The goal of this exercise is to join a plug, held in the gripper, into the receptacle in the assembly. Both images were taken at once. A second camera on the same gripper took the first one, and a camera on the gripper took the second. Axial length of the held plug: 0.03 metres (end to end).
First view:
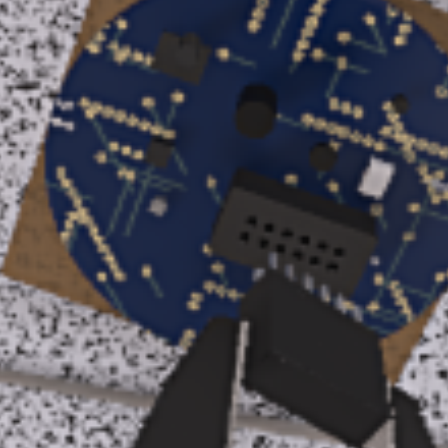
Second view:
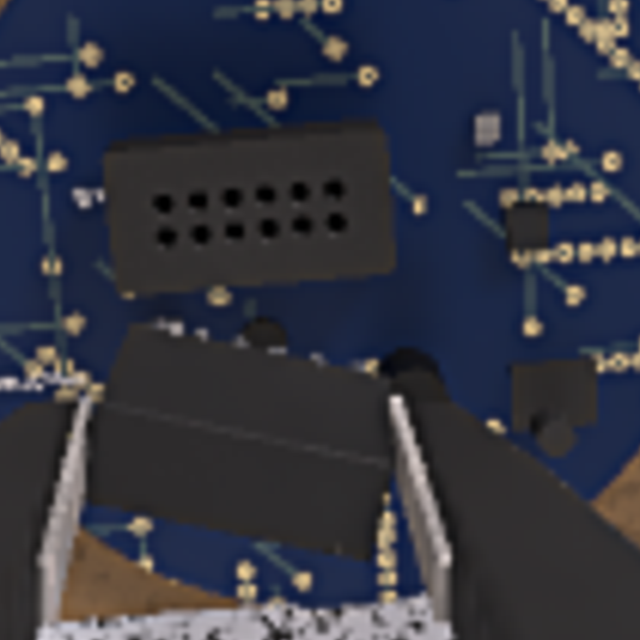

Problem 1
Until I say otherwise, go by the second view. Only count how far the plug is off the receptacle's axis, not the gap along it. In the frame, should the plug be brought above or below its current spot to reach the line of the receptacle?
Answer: Above
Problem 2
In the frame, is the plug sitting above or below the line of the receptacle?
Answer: Below
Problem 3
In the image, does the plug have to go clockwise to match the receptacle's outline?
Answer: No.
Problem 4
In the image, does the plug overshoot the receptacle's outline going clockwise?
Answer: Yes.
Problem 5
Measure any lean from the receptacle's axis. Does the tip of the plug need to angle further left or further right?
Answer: Further left
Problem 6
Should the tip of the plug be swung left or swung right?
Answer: It should be swung left.
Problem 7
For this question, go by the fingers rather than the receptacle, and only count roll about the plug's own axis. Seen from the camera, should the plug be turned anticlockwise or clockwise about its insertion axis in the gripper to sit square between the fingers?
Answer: Anticlockwise
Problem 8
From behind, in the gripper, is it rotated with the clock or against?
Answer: with
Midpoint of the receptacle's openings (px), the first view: x=292, y=245
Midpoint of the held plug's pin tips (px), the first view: x=308, y=290
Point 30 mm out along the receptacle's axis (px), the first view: x=286, y=335
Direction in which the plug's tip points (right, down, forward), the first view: [-0.05, -0.33, 0.94]
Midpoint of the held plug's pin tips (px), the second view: x=254, y=368
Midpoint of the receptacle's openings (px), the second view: x=250, y=213
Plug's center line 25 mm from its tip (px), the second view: x=239, y=463
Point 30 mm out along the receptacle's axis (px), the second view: x=254, y=280
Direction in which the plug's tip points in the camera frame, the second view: [0.04, -0.26, 0.96]
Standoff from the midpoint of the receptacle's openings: 27.9 mm
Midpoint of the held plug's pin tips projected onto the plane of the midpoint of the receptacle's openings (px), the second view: x=250, y=293
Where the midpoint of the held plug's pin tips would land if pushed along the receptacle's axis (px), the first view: x=312, y=210
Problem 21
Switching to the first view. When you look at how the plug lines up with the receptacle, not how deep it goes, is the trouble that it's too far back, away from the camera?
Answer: No
